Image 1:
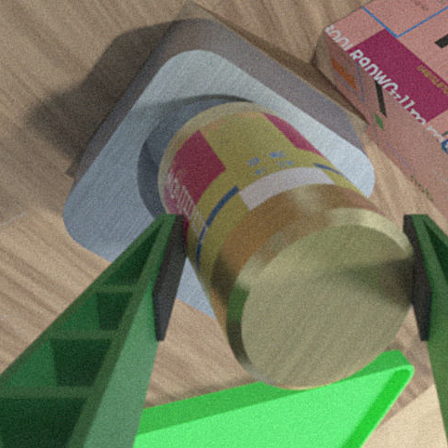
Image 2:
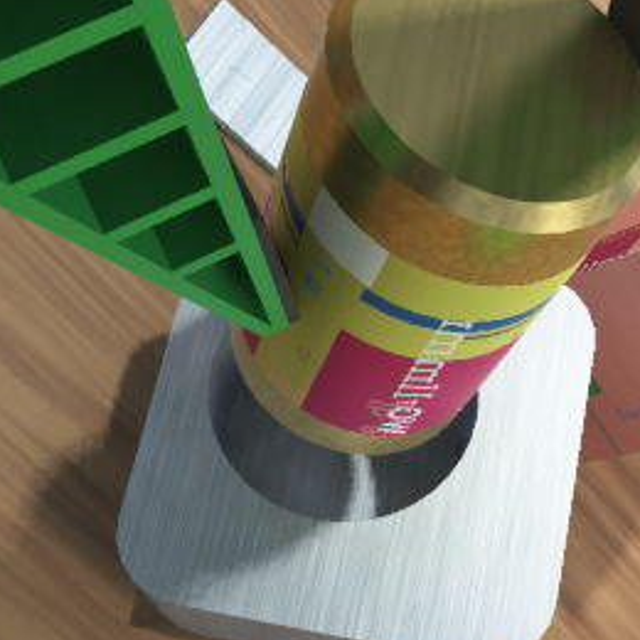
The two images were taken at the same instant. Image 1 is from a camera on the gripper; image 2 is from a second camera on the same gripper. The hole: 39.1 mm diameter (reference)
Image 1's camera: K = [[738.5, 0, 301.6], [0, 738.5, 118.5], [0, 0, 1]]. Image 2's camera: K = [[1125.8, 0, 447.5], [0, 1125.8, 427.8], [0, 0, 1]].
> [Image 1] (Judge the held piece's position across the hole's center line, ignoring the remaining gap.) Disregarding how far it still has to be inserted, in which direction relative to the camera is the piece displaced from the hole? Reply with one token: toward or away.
toward

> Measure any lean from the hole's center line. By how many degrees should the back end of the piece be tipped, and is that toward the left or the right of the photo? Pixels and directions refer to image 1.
15°, toward the left.

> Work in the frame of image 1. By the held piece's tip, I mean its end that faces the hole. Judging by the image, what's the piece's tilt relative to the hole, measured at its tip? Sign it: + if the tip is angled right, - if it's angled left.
-15°

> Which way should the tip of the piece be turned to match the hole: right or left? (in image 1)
Right

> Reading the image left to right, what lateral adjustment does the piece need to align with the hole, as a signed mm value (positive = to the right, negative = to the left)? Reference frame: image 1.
-3.0 mm

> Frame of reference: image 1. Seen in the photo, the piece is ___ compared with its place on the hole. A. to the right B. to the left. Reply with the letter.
A

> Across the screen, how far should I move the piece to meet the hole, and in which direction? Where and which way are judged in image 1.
3.0 mm to the left
